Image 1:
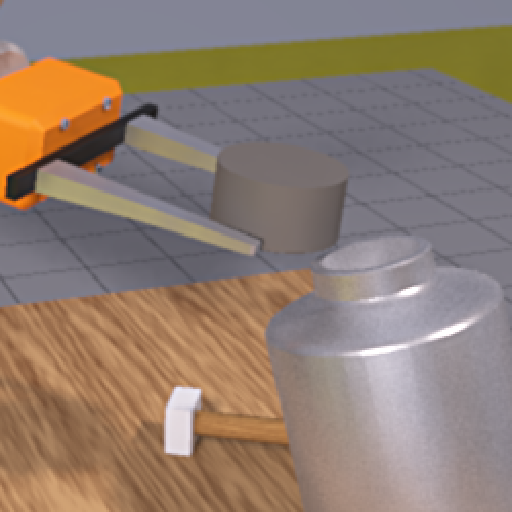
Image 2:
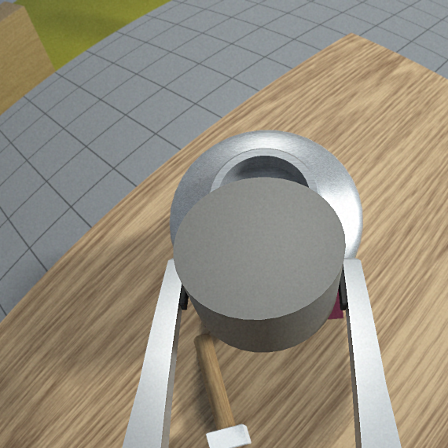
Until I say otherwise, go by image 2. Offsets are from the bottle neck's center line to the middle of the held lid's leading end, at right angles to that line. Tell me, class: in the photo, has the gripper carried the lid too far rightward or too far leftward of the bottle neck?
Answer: It has carried it too far rightward.
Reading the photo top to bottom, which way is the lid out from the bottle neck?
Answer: Toward the bottom
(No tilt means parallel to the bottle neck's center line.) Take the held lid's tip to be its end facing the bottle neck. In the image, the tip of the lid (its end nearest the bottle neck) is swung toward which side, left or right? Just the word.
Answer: right
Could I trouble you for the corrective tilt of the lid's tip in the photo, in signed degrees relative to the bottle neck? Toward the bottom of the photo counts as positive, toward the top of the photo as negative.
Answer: -21°
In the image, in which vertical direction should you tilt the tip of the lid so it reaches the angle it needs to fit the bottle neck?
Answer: Up
